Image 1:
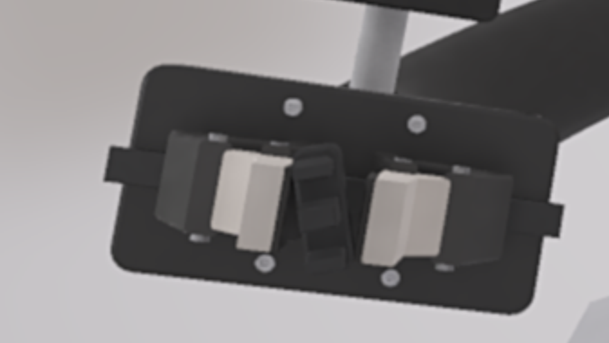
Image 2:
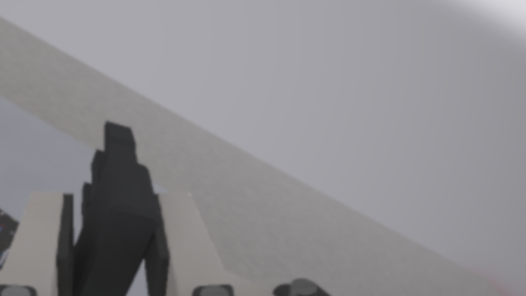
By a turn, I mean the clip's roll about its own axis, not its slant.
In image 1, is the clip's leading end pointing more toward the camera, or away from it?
Toward
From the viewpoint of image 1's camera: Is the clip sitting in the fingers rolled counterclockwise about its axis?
Yes
